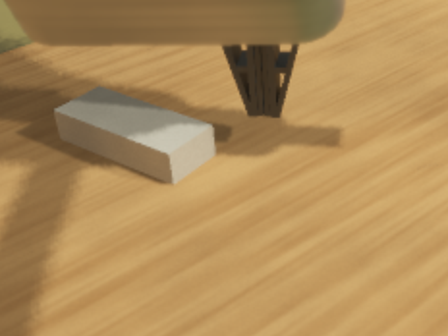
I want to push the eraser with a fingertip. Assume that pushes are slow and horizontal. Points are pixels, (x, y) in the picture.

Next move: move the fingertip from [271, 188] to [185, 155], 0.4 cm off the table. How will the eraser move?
It slides along with almost no turn.
